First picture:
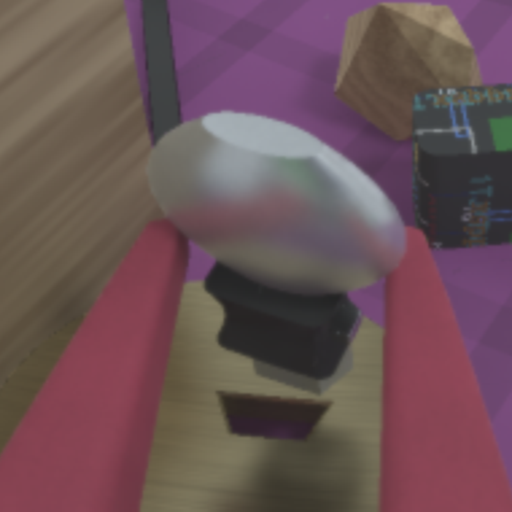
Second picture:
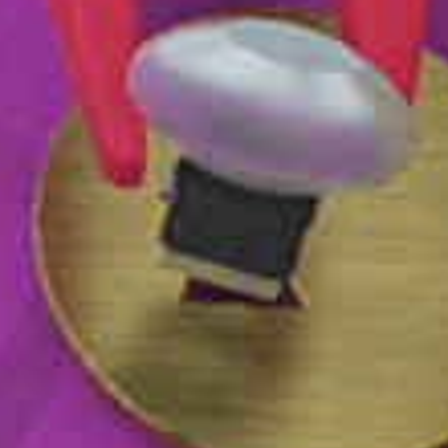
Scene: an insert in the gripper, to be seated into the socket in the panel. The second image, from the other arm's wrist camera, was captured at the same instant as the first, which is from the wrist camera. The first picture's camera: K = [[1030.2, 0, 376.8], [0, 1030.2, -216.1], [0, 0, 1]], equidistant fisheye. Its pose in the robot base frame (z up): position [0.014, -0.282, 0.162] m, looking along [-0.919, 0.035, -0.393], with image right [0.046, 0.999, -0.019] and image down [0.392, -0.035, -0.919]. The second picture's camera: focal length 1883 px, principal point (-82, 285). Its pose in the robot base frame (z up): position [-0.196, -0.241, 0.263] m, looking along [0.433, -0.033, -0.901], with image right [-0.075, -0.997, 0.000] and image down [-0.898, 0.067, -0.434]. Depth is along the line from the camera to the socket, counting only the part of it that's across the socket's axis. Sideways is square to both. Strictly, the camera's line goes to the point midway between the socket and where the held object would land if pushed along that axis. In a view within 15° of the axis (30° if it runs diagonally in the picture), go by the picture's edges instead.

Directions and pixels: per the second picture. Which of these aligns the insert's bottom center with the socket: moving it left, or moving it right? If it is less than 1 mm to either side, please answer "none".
Right
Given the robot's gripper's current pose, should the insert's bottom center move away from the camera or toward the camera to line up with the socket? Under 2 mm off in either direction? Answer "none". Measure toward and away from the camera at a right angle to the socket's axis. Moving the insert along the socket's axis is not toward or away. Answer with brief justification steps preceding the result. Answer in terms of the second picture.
The second picture: bottom at (222, 265), socket at (242, 279)
The first picture: bottom at (296, 370), socket at (270, 417)
Let g be the gap along the axis, d the offset away from the second picture's camera, and s the offset to the right in the second picture
s ≈ -3.3 mm
In the second picture it looks 0.9 mm out along the axis: 0.46 g + 0.89 d + 0.01 s = 0.9
In the first picture it looks 6.9 mm out along the axis: 0.53 g - 0.7 d + 0.48 s = 6.9
Solving: g = 10.3 mm, d = -4.3 mm
So: Away
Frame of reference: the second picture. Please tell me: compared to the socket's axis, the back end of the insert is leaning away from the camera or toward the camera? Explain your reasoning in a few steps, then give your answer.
If it were straight, the insert would be seen about 28° from end-on
It's seen about 30° from end-on
Its back end leans 30 - 28 = 2° away from the camera, so its bottom points toward the camera
So: Away
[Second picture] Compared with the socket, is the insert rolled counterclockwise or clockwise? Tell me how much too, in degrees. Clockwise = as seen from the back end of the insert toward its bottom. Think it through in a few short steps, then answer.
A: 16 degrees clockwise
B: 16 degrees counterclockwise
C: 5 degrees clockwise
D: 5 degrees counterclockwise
Across its bottom, its midline runs from (169, 250) to (275, 281)
Matched to the socket, that would run from (167, 263) to (276, 268)
So it's rolled about 16° clockwise
So: A
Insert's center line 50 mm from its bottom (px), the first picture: (264, 156)
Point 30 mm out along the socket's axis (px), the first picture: (252, 309)
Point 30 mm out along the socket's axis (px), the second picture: (277, 181)
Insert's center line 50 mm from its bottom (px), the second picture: (285, 65)
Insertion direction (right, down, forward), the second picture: [0.00, 0.43, 0.90]
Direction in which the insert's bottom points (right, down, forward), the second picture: [-0.01, 0.47, 0.88]
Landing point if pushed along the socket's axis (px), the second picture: (212, 297)
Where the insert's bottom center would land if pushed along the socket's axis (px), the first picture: (301, 404)
